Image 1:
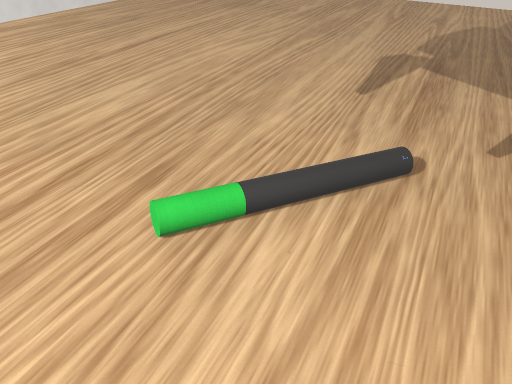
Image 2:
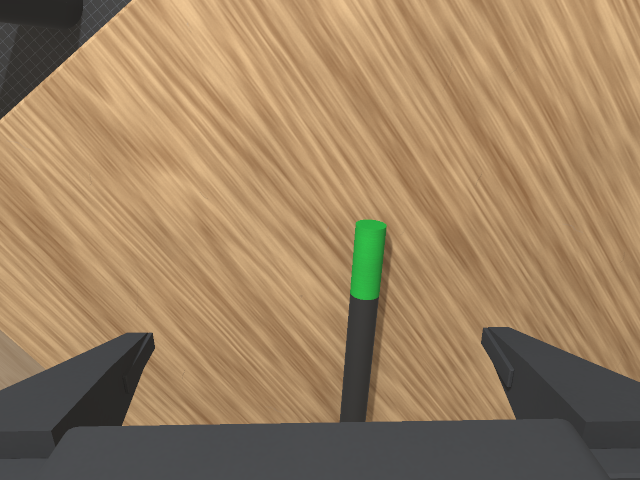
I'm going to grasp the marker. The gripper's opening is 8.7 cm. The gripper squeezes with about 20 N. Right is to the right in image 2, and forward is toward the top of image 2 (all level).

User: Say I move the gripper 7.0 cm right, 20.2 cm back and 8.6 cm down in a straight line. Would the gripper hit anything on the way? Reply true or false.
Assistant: false
